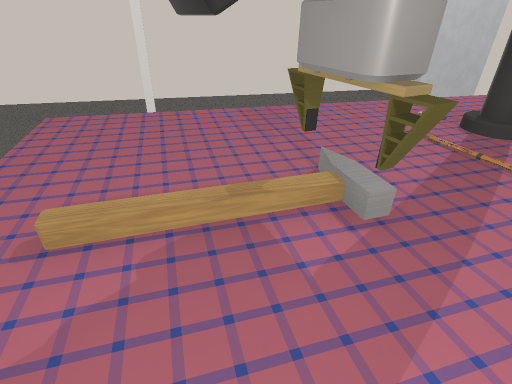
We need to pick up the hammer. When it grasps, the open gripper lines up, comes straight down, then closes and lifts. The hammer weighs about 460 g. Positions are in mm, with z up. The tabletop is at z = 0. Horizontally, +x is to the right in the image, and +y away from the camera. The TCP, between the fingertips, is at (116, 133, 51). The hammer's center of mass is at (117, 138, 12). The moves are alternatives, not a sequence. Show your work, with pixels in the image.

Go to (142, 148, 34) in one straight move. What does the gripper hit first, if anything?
Path of the gripper's tip: (341, 146) to (362, 158)
Height above the table: 51 mm to 34 mm
Nothing is in the way.
Answer: Nothing

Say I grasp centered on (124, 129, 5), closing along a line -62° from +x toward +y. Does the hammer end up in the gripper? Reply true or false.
Open fingertips: (313, 177) and (380, 222)
Their height above the table: 5 mm
Way in: clear.
The fingers overlap it by 20 mm from their tips.
Width at the pads: 59 mm
Once gripped, the pads press on it about 10° from head-on.
Weight: about 460 g
Center of mass: (334, 184), 14 mm horizontally from the middle of where it's gripped
The pads can hold that.
Answer: true

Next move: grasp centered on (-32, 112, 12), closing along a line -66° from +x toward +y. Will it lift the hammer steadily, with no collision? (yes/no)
Open fingertips: (152, 175) and (169, 225)
Their height above the table: 12 mm
Way in: clear.
The fingers overlap it by 7 mm from their tips.
Width at the pads: 25 mm
Once gripped, the pads press on it about 10° from head-on.
Weight: about 460 g
Center of mass: (334, 184), 148 mm horizontally from the middle of where it's gripped
That's more twist than the pads can resist.
Answer: no

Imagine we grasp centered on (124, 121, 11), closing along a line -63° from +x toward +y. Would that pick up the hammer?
Open fingertips: (315, 175) and (384, 222)
Their height above the table: 11 mm
Way in: clear.
The fingers overlap it by 15 mm from their tips.
Width at the pads: 56 mm
Once gripped, the pads press on it about 5° from head-on.
Weight: about 460 g
Center of mass: (334, 184), 16 mm horizontally from the middle of where it's gripped
The pads can hold that.
Answer: Yes

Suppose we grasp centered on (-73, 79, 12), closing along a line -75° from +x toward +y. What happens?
Open fingertips: (100, 191) and (75, 259)
Their height above the table: 12 mm
Way in: clear.
The fingers overlap it by 7 mm from their tips.
Width at the pads: 23 mm
Once gripped, the pads press on it head-on.
Weight: about 460 g
Center of mass: (334, 184), 199 mm horizontally from the middle of where it's gripped
That's more twist than the pads can resist.
Answer: It swings in the fingers, since they grip too far from its center of mass.

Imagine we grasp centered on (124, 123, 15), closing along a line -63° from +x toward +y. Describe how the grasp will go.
Open fingertips: (316, 171) and (385, 216)
Their height above the table: 15 mm
Way in: clear.
The fingers overlap it by 11 mm from their tips.
Width at the pads: 56 mm
Once gripped, the pads press on it about 10° from head-on.
Weight: about 460 g
Center of mass: (334, 184), 15 mm horizontally from the middle of where it's gripped
The pads can hold that.
Answer: It's held firmly, and lifts cleanly.
